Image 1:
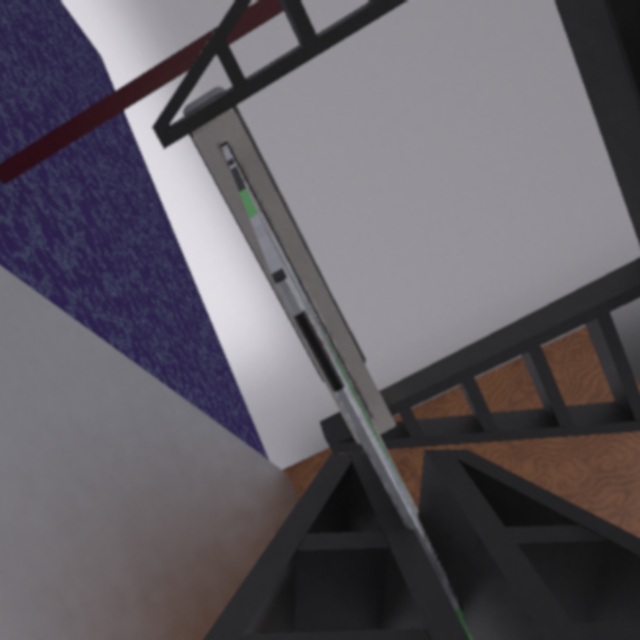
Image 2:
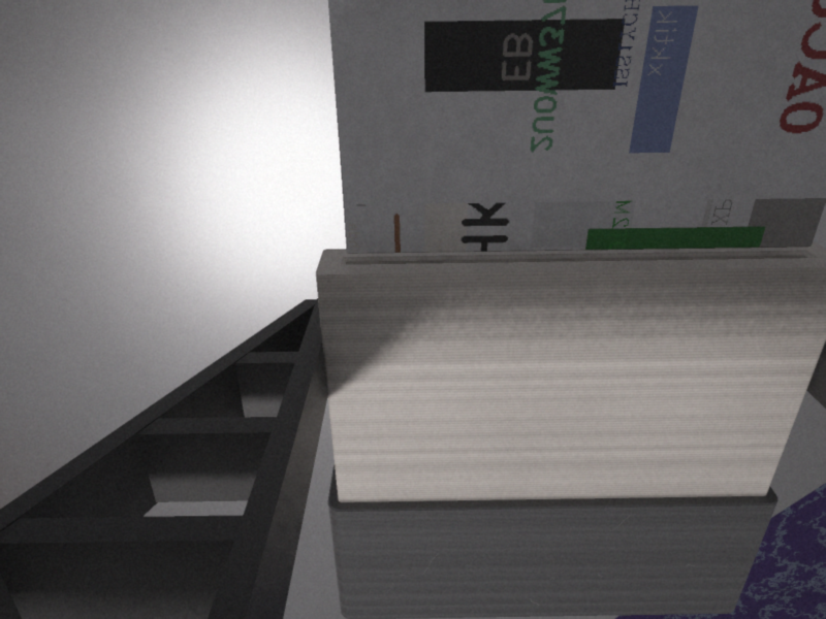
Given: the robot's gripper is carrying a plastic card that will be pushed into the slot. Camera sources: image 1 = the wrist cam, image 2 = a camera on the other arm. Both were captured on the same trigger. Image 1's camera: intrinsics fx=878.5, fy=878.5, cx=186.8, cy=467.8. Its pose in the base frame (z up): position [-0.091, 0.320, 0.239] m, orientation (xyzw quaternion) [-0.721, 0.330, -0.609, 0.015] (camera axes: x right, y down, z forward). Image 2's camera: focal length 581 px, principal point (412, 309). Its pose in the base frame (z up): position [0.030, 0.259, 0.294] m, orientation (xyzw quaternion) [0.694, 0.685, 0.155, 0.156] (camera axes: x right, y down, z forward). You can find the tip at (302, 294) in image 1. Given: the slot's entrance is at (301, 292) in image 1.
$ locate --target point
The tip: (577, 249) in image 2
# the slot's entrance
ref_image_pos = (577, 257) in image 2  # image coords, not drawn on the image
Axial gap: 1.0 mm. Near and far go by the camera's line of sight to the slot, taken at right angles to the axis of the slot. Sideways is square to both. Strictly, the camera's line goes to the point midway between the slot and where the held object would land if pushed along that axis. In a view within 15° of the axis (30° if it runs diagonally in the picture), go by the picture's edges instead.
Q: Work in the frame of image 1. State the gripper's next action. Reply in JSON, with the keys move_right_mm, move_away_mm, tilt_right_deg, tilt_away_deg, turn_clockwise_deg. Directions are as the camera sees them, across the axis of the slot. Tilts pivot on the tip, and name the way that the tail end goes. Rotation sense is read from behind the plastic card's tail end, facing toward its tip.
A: {"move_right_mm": 0.1, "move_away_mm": 0.0, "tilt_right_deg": 0, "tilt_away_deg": 0, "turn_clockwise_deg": 0}

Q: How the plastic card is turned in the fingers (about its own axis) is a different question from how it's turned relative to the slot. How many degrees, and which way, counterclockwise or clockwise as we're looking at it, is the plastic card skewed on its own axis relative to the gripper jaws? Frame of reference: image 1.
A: 28 degrees counterclockwise

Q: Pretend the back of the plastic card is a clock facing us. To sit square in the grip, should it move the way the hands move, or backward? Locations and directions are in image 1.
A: It should move the way the hands move, 28°.

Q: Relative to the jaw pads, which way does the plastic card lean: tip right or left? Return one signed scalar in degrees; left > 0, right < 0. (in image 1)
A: 0

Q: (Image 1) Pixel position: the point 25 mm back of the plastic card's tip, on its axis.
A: (324, 339)

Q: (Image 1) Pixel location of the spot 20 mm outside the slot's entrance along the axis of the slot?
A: (319, 326)

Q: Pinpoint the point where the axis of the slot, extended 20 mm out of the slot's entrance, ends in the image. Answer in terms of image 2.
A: (601, 75)

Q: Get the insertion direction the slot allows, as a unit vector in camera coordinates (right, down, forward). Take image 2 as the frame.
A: [0.01, 0.88, 0.48]

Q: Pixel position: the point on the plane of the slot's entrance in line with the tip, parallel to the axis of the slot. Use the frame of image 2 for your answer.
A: (576, 257)

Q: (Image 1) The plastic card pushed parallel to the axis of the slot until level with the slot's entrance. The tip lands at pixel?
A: (301, 292)
